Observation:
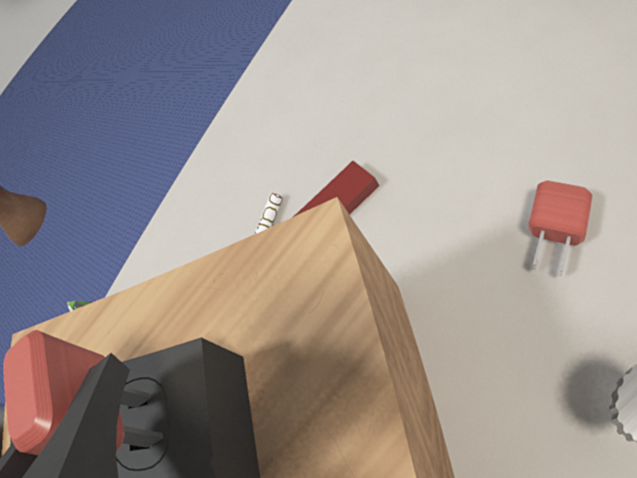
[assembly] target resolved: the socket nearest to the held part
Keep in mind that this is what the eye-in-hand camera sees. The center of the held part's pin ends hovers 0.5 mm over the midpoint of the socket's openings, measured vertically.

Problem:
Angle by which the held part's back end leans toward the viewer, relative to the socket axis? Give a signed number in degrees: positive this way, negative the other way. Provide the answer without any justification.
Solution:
-4
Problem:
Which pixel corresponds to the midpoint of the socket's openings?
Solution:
[138, 423]
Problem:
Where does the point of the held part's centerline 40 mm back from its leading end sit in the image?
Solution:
[22, 387]
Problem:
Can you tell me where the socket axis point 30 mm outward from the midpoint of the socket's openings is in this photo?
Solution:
[53, 401]
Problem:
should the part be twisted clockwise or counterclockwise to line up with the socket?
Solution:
clockwise
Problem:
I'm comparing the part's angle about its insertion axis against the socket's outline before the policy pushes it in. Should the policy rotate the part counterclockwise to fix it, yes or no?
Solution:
No.
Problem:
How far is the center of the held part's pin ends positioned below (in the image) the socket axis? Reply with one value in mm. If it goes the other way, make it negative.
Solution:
-1.7
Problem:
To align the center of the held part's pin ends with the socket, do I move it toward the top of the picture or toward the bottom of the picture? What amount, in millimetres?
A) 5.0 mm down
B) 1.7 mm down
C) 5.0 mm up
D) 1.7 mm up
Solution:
B
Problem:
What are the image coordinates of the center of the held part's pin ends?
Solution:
[149, 420]
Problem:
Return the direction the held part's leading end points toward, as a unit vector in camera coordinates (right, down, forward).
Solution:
[0.56, 0.50, 0.66]
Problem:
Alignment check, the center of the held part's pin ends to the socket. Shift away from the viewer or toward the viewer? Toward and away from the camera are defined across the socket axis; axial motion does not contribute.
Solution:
Away
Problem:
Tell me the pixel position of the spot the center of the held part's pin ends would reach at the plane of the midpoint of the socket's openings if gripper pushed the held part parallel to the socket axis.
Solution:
[150, 420]
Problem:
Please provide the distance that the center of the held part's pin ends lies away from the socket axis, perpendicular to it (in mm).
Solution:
4.7 mm
